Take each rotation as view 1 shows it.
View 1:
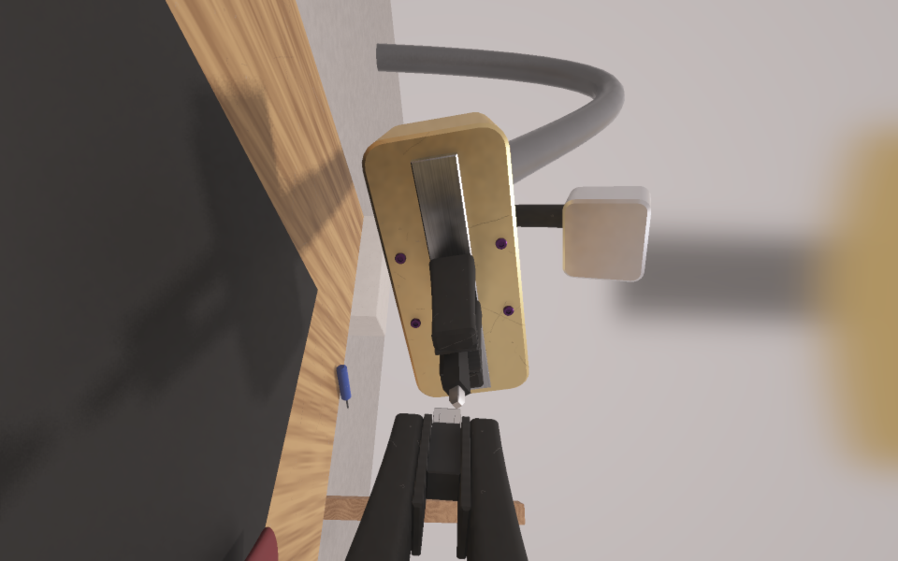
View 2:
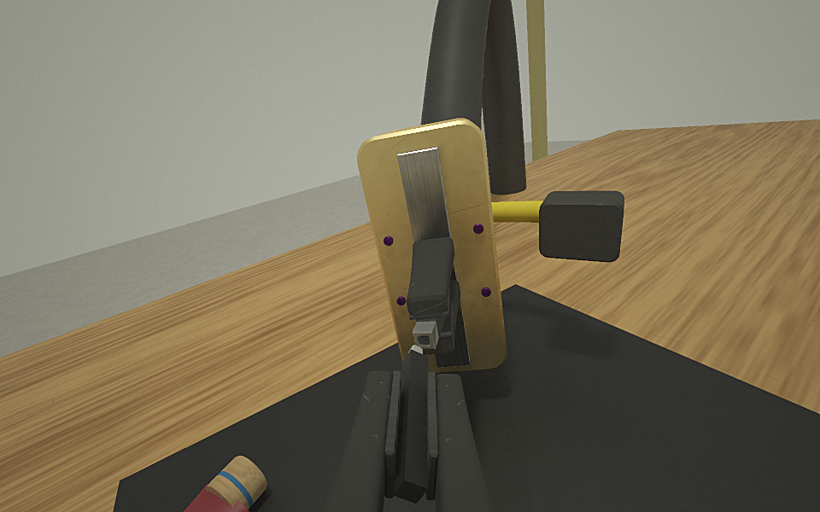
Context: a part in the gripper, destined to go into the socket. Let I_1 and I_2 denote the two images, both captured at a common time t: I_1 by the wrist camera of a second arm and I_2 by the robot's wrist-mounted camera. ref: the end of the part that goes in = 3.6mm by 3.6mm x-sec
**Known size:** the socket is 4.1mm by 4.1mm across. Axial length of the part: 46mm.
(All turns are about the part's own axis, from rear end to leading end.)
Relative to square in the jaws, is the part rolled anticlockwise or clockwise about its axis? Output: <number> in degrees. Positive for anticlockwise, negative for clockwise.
25.6
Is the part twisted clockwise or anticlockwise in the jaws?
Anticlockwise
